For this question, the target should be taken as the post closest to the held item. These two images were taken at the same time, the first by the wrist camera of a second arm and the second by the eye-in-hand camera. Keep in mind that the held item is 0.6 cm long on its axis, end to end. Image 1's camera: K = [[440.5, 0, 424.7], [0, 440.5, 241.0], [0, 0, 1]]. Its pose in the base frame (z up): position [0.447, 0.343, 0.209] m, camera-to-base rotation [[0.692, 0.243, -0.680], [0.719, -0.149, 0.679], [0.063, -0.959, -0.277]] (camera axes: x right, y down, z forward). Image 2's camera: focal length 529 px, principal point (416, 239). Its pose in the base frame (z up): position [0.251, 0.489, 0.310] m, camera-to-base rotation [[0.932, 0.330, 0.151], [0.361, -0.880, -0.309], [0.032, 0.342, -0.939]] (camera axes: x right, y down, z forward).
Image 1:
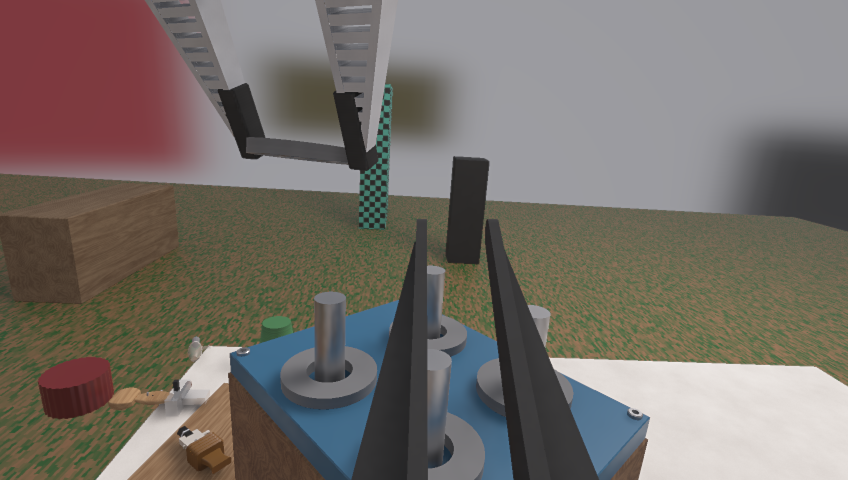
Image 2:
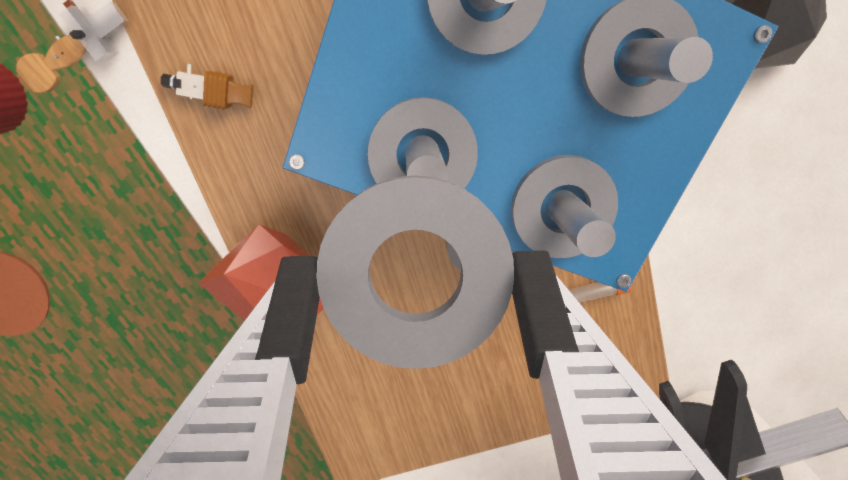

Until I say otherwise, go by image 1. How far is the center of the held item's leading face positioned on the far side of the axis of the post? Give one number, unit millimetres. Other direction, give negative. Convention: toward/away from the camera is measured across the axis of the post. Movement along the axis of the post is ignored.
-3.0

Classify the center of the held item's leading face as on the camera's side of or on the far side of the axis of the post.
camera's side

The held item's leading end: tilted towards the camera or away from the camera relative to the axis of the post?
towards
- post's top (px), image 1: (330, 297)
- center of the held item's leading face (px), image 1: (305, 159)
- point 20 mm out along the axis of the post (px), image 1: (330, 258)
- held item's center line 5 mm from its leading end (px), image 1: (306, 147)
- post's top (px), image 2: (427, 175)
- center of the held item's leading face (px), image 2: (415, 270)
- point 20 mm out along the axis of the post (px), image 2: (430, 189)
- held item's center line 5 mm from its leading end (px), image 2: (415, 275)
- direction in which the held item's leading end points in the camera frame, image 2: [-0.01, -0.20, 0.98]
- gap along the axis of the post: 66.1 mm
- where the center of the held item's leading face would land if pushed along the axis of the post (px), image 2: (410, 199)
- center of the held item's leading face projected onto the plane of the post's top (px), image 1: (307, 301)
